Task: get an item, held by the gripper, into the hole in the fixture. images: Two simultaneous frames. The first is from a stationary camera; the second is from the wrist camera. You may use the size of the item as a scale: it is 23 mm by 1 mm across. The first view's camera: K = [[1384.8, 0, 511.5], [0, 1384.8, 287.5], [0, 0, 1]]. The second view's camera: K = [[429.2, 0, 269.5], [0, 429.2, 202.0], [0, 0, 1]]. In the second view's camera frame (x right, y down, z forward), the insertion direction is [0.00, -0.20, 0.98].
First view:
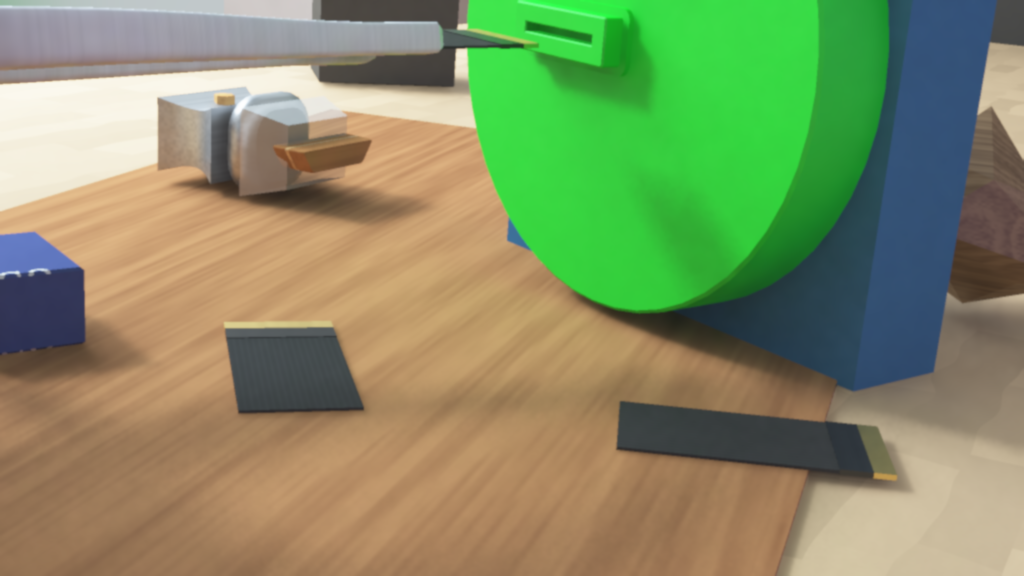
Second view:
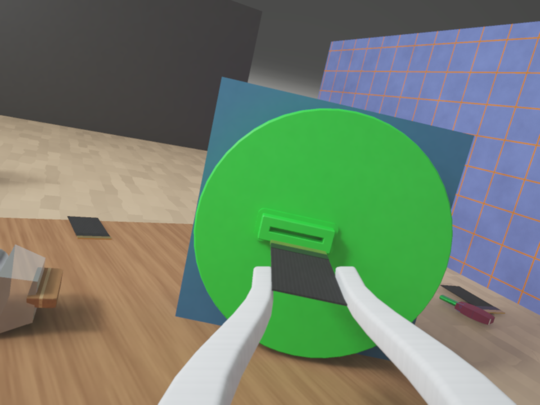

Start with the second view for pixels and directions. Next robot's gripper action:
Move the item 1 mm toward the viewer. Then guide it straight in.

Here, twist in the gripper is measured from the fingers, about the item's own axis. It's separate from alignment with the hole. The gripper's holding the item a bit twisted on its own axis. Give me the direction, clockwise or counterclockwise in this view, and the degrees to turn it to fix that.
Counterclockwise, 12.7°

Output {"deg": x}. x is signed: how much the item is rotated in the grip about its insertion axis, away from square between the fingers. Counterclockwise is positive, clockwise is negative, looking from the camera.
{"deg": -12.7}
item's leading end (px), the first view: (507, 38)
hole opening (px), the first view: (557, 33)
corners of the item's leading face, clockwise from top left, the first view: (477, 29), (539, 43), (538, 48), (477, 33)
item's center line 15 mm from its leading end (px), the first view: (450, 39)
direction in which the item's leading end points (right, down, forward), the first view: [0.80, -0.12, 0.59]
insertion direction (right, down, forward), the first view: [0.80, -0.12, 0.58]
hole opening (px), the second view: (296, 235)
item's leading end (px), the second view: (298, 246)
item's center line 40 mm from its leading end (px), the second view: (306, 284)
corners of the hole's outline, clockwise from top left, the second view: (270, 226), (323, 238), (322, 243), (269, 231)
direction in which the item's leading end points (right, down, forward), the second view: [-0.01, -0.20, 0.98]
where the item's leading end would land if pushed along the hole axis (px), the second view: (296, 237)
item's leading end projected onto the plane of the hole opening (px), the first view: (556, 37)

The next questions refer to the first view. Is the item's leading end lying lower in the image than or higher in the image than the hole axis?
lower

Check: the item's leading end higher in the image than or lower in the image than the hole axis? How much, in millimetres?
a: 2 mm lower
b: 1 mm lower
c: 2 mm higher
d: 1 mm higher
b
